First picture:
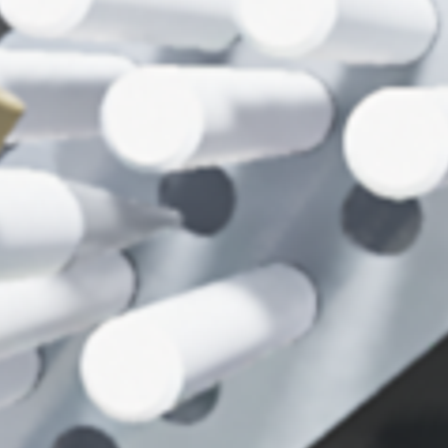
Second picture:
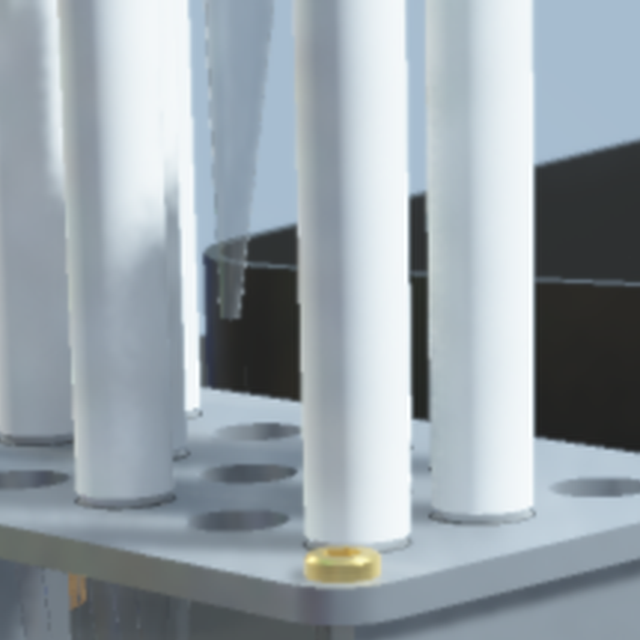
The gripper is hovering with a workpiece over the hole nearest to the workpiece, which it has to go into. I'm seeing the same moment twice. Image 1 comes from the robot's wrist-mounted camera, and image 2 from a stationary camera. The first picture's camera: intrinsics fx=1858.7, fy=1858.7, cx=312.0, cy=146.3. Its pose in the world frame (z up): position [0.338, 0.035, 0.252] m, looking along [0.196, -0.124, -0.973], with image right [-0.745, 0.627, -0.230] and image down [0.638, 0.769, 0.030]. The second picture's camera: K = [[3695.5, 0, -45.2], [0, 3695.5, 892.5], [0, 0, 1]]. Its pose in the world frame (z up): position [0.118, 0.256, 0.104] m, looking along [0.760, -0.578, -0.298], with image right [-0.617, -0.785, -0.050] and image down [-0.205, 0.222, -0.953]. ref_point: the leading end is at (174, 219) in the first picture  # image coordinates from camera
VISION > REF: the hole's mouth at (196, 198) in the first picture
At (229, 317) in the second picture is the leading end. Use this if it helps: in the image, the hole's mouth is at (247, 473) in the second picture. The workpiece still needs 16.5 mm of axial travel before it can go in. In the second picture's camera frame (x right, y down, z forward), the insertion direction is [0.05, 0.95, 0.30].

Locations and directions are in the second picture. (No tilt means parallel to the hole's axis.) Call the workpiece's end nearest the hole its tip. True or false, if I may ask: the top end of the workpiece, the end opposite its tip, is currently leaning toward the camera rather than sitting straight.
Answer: True
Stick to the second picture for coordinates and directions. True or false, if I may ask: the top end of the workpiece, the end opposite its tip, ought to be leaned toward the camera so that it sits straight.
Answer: False
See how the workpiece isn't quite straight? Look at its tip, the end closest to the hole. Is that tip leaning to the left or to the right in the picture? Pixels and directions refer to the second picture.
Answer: Left
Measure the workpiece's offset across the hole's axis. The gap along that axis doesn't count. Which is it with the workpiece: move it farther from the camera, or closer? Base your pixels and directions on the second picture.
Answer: Move it farther from the camera, 2.3 mm.
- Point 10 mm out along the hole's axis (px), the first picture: (172, 203)
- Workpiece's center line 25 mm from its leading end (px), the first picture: (109, 222)
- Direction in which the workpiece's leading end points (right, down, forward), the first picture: [0.19, 0.03, 0.98]
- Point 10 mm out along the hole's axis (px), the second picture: (245, 377)
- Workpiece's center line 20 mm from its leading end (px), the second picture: (235, 117)
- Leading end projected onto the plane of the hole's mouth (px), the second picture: (234, 478)
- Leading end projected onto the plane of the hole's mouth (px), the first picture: (214, 210)
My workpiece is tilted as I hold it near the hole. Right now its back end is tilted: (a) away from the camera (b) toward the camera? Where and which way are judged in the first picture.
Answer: b
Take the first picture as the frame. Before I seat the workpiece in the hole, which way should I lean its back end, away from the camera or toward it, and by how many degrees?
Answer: Away from the camera, by 3 degrees.
